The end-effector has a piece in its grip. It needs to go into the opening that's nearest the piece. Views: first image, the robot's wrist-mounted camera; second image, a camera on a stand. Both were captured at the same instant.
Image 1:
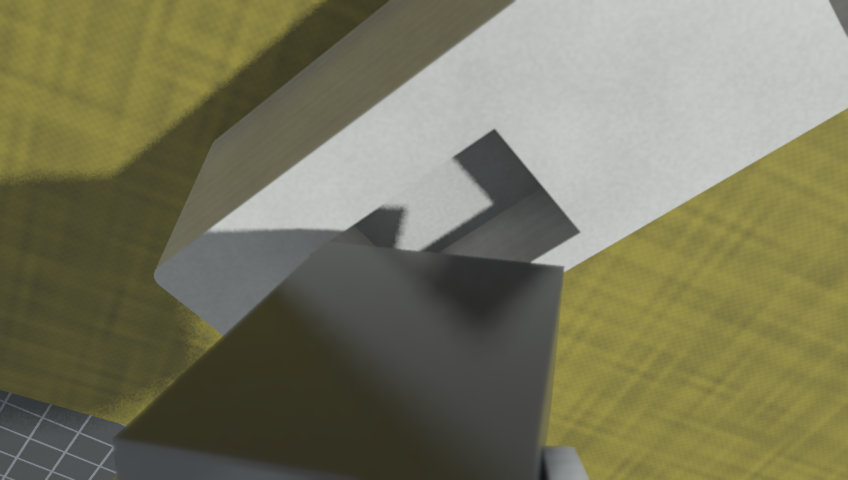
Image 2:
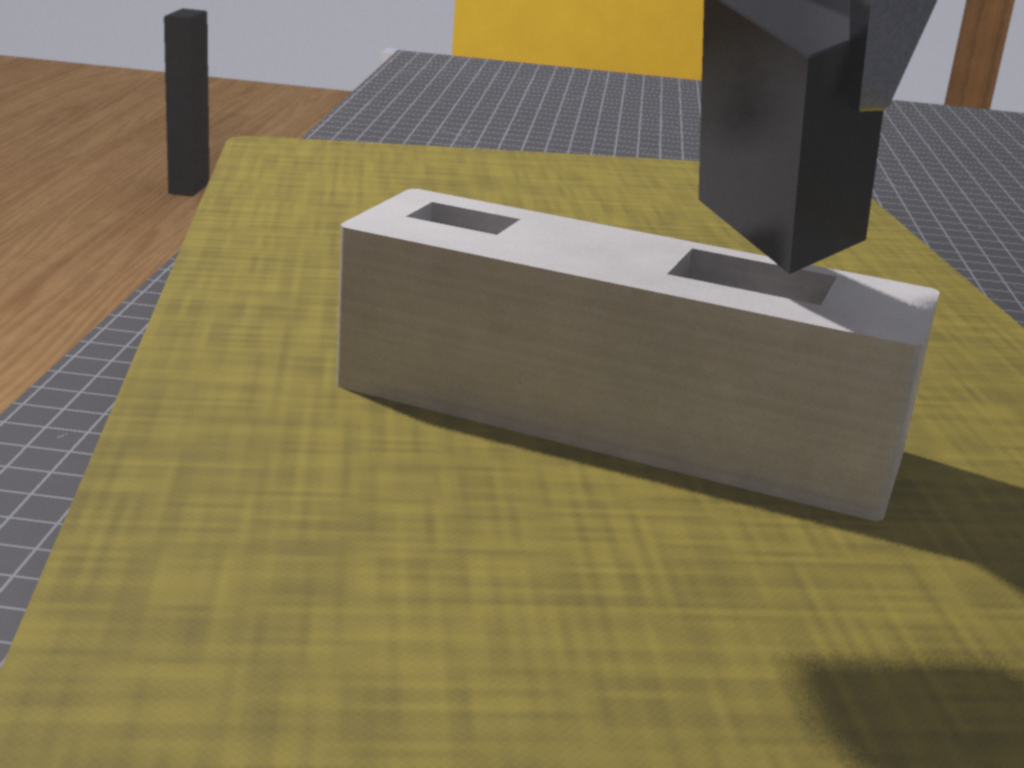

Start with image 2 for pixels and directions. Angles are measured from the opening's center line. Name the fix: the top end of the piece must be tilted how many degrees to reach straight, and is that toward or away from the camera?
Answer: 21 degrees away from the camera

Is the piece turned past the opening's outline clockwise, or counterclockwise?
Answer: clockwise

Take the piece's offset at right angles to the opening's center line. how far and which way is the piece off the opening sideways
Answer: 4.1 mm right

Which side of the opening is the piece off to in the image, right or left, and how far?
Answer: Right, 4.1 mm

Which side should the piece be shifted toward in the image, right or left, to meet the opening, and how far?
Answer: Left, 4.1 mm

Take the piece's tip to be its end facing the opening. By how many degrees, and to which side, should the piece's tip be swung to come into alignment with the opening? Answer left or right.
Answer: 4 degrees, left

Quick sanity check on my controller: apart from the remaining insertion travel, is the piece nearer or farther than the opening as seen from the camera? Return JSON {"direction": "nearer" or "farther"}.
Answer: {"direction": "farther"}

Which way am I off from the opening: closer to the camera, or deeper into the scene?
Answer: Deeper into the scene.
